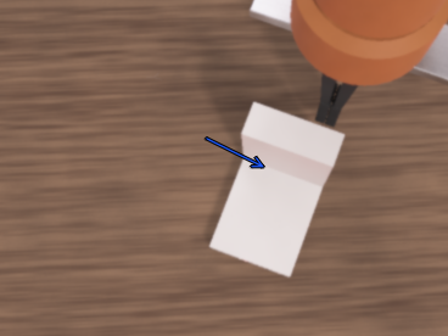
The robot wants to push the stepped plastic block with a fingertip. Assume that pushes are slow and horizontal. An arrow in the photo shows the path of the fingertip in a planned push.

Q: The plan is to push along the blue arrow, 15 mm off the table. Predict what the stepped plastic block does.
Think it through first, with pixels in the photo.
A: The push goes from (206, 138) to (262, 166).
In the photo, it goes mostly right.
The center of mass is at (282, 172).
The push's line passes through the center of mass.
Pushing right, through the center of mass, slides it with almost no turn.
Answer: It slides along with almost no turn.
